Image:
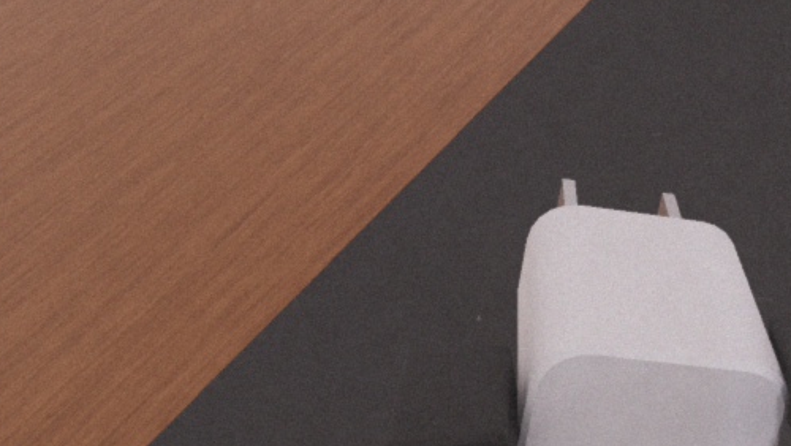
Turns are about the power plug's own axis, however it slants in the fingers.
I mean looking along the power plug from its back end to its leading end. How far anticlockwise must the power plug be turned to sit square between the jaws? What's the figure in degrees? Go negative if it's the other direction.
+16
